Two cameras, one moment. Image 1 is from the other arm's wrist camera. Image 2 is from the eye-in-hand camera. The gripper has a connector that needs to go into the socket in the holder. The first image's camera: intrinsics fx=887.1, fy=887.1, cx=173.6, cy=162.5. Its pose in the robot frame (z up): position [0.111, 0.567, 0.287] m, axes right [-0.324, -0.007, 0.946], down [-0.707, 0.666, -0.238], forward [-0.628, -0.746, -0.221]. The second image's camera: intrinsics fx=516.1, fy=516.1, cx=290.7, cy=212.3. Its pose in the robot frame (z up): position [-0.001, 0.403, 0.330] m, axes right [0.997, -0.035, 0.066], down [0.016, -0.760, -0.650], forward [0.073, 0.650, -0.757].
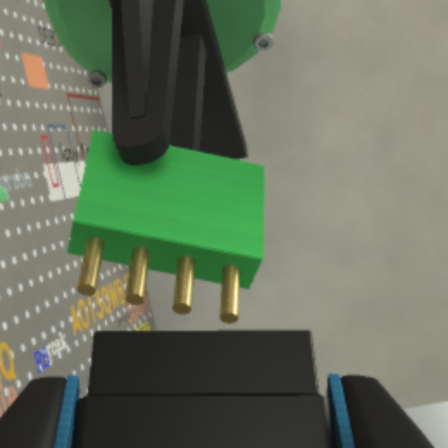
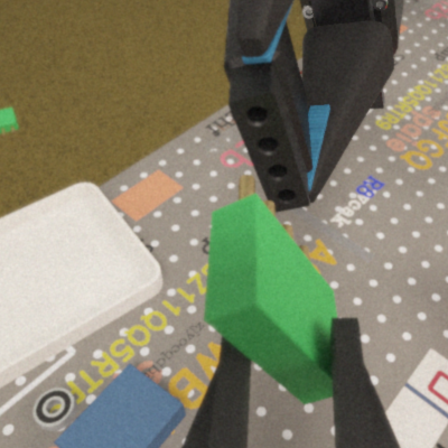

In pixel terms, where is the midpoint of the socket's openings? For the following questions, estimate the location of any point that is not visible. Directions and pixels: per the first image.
(202, 348)
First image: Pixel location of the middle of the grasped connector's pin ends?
(158, 304)
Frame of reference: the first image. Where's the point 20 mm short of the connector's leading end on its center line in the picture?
(168, 214)
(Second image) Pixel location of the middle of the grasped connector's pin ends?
(276, 217)
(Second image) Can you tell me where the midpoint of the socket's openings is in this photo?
(273, 159)
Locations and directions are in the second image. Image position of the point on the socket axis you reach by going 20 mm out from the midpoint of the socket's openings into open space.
(274, 233)
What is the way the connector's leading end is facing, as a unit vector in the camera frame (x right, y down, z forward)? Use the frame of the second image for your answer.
[-0.06, -0.70, 0.71]
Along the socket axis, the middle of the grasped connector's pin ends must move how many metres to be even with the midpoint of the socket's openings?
0.0099 m
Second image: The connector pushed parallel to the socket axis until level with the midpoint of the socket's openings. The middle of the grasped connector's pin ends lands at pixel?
(275, 183)
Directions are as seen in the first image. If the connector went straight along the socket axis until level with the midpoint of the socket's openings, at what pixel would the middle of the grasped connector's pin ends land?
(156, 354)
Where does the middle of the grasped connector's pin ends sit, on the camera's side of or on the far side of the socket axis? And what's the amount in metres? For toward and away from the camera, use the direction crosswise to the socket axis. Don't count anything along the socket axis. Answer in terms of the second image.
0.0073 m to the far side
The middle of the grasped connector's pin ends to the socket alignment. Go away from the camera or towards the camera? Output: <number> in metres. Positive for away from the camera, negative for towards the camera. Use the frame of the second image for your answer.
-0.0073
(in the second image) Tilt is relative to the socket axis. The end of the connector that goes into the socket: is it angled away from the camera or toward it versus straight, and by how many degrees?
Away from the camera, 4°
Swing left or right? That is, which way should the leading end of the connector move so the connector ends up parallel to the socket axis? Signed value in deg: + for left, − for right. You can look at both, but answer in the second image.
-1
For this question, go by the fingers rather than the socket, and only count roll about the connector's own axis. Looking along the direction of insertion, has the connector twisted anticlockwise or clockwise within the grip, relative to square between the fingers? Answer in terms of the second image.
anticlockwise
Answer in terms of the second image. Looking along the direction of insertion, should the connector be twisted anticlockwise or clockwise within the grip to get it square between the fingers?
clockwise
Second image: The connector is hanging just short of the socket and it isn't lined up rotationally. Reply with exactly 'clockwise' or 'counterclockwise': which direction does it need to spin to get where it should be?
clockwise
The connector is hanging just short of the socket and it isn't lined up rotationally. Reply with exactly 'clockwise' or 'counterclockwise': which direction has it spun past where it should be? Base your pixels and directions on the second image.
counterclockwise
